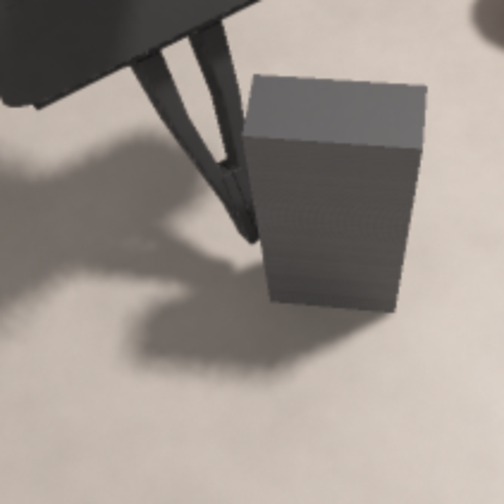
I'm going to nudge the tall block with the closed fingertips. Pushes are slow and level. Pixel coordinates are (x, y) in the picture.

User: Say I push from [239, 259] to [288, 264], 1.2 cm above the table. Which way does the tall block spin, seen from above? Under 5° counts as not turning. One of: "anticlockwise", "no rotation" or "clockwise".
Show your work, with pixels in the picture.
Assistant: In the picture, it goes mostly right.
The center of mass is at [335, 212]. Projected to the push's height, it's at [335, 272].
The push's line passes through the center of mass.
Pushing right, through the center of mass, slides it with almost no turn.
Answer: no rotation
